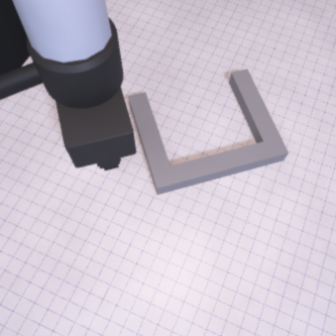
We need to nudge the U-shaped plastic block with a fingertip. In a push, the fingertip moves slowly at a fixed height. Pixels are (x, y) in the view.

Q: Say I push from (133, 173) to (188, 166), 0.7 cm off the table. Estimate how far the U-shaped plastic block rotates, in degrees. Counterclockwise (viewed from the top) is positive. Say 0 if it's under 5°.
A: 8
